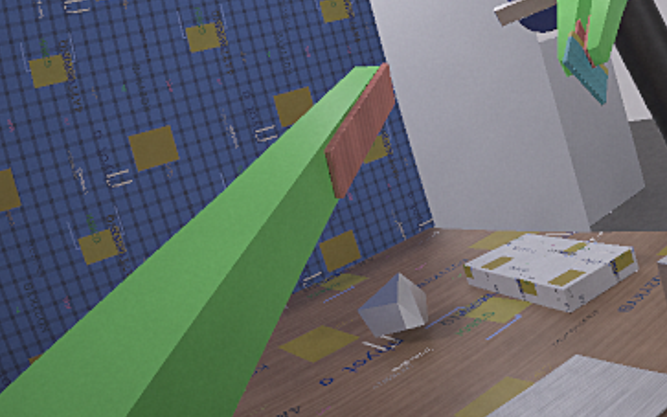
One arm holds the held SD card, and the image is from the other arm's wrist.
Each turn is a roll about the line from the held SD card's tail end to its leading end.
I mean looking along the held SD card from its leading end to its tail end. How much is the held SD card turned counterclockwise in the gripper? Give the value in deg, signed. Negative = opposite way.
16
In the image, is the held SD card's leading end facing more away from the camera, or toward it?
Toward
